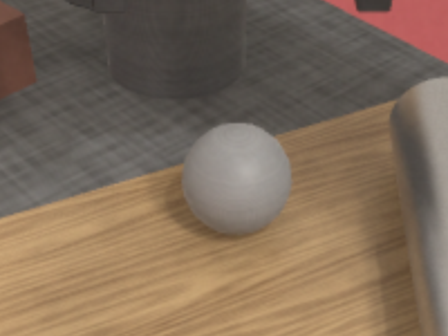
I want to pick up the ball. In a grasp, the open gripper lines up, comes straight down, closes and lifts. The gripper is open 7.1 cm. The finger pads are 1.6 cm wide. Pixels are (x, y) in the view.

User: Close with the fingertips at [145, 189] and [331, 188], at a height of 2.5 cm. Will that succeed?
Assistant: Yes
